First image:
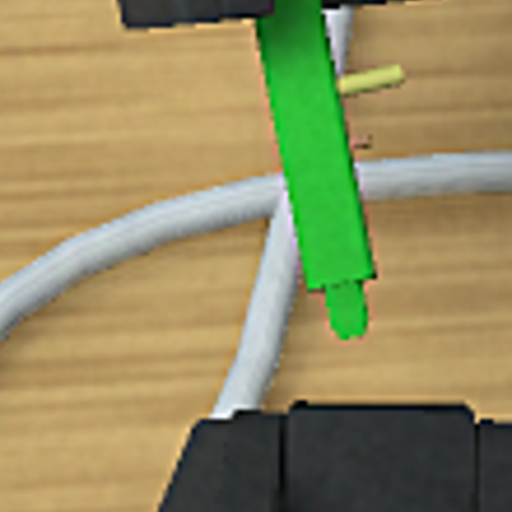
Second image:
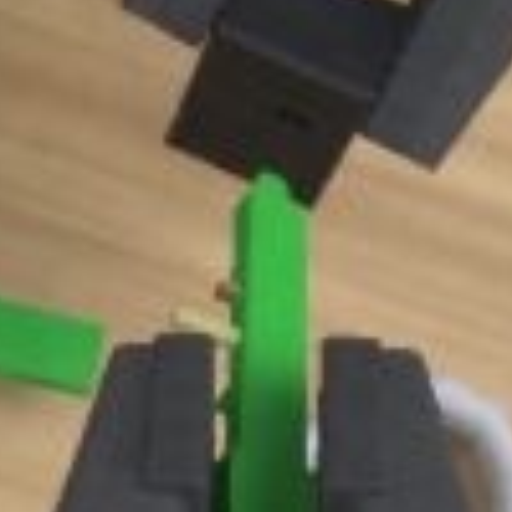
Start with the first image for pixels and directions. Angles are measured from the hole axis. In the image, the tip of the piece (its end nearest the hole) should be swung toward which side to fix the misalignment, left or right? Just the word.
left
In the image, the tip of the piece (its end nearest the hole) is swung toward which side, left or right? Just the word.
right
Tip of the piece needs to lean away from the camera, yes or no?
No
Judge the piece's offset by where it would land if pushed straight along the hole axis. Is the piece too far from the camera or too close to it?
Too far from the camera, by 2.0 mm.
